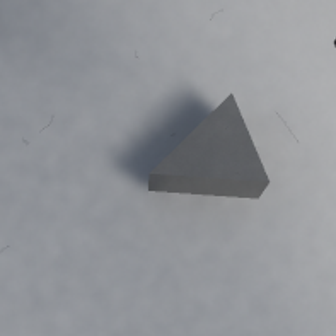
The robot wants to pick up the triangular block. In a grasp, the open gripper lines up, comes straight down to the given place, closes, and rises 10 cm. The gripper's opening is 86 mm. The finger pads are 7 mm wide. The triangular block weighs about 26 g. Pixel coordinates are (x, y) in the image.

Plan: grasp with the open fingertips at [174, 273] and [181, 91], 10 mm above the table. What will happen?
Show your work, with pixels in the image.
Way in: clear.
The fingers overlap it by 18 mm from their tips.
Width at the pads: 16 mm
Once gripped, the pads press on it about 25° from head-on.
Weight: about 26 g
Center of mass: [213, 159], 16 mm horizontally from the middle of where it's gripped
The pads can hold that.
Answer: It's held firmly, and lifts cleanly.
